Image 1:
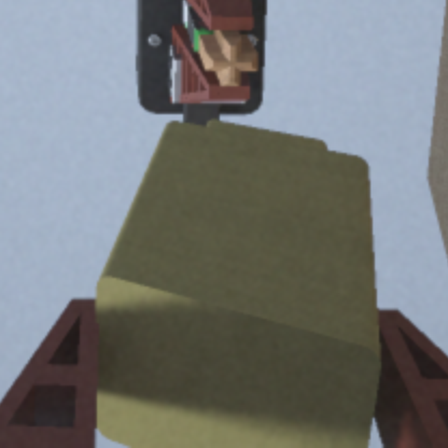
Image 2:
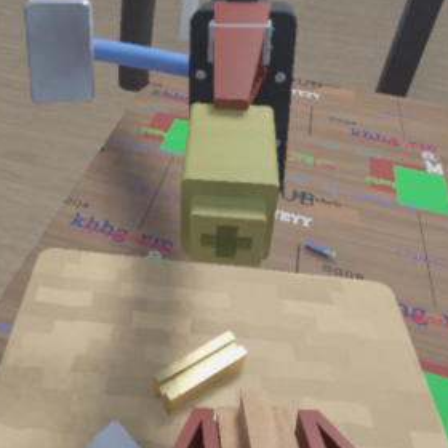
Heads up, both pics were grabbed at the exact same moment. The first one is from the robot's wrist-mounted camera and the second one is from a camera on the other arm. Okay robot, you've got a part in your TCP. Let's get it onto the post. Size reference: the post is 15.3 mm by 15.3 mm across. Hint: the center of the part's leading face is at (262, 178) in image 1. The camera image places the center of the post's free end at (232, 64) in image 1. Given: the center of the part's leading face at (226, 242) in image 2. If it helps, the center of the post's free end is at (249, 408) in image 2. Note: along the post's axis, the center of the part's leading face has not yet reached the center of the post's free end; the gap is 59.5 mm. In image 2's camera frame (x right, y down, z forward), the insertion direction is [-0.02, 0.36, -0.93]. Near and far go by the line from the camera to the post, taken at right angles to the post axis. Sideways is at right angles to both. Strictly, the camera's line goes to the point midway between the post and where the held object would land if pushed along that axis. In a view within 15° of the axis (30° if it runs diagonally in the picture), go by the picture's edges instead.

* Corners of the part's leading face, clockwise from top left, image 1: (207, 117), (328, 140), (317, 240), (202, 213)
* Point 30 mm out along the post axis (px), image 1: (252, 109)
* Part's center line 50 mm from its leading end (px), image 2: (228, 144)
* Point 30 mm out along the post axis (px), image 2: (231, 314)
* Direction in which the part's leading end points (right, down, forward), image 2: [-0.14, 0.62, -0.77]
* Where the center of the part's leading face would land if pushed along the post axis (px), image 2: (259, 396)
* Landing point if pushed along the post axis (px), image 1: (219, 70)
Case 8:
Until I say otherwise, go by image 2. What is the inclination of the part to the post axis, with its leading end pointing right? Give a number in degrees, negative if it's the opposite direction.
-11
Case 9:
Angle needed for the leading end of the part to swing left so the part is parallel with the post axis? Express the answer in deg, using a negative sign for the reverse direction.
-11
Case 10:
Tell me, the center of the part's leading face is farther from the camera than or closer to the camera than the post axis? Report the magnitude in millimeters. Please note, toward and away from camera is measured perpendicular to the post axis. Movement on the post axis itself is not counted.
Closer, 3.4 mm
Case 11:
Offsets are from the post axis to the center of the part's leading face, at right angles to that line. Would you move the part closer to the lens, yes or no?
No
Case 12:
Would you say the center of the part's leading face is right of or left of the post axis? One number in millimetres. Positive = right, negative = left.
+2.6
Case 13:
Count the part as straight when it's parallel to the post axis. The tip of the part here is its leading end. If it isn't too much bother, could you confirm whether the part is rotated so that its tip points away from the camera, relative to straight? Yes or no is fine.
Yes
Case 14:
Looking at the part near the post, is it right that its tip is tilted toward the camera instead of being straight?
No
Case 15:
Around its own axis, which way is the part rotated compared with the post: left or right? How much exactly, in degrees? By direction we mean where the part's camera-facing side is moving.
Left, 1°
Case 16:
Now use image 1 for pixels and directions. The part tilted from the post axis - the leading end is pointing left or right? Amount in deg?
Right, 19°
